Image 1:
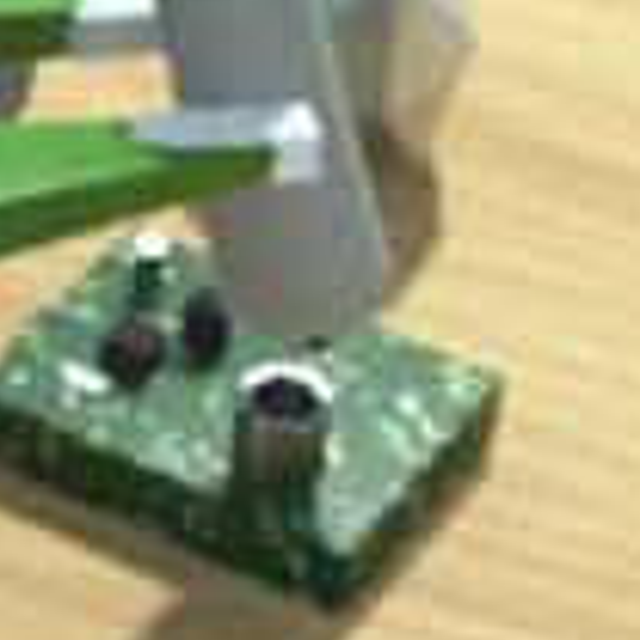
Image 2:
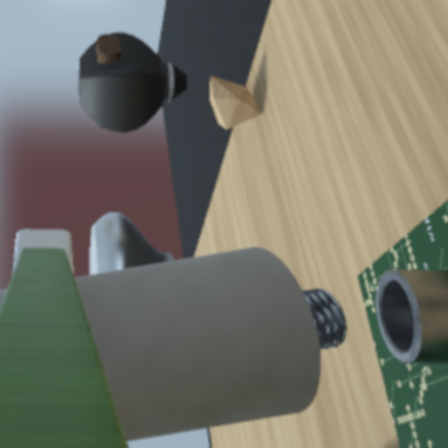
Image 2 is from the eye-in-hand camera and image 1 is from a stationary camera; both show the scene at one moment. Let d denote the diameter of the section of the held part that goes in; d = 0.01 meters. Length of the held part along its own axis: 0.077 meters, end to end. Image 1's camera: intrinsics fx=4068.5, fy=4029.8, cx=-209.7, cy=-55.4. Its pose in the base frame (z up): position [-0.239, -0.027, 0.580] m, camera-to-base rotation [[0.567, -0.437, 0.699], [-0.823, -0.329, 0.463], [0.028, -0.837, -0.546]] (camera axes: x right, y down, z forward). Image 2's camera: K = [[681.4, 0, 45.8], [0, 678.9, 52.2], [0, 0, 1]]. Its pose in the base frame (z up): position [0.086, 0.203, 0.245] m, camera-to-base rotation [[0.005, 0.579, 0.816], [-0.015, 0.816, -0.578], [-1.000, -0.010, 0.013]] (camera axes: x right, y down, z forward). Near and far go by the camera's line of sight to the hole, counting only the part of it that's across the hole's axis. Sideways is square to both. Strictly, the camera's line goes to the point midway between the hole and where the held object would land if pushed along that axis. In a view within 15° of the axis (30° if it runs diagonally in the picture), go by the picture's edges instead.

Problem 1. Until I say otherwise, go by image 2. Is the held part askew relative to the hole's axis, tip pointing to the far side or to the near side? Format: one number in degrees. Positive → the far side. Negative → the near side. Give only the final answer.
+14
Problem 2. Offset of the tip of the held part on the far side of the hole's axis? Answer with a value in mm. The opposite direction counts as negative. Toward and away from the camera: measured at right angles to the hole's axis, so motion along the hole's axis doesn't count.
+6.5
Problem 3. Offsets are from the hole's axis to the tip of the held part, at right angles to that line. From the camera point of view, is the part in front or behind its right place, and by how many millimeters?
Behind, 6.5 mm
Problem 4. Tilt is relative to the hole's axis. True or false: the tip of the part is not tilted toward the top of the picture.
False
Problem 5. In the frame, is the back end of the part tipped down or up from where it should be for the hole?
down
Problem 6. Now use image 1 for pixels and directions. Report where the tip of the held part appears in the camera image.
(317, 334)
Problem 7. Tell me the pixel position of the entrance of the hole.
(285, 396)
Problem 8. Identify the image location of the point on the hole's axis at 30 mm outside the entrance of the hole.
(304, 239)
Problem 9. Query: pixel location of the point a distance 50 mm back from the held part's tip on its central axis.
(254, 85)
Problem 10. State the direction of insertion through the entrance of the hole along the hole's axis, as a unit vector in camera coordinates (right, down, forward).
[-0.03, 0.84, 0.55]
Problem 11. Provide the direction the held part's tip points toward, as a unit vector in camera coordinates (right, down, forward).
[0.26, 0.78, 0.57]
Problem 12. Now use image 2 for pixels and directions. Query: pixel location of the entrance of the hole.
(395, 315)
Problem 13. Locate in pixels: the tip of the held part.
(328, 316)
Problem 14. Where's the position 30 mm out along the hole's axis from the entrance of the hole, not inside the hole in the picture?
(212, 312)
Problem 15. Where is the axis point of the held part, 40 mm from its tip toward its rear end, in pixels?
(111, 353)
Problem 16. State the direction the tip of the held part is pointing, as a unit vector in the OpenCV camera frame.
[0.96, -0.04, 0.27]
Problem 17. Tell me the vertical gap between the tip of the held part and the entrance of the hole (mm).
8.5 mm
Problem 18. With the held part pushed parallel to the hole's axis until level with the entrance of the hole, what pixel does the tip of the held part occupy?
(378, 317)
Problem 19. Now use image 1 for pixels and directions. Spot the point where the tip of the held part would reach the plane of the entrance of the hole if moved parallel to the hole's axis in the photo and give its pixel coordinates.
(312, 378)
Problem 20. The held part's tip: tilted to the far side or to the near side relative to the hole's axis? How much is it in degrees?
Far side, 6°
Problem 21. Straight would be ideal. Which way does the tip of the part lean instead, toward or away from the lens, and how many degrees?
Away from the lens, 6°
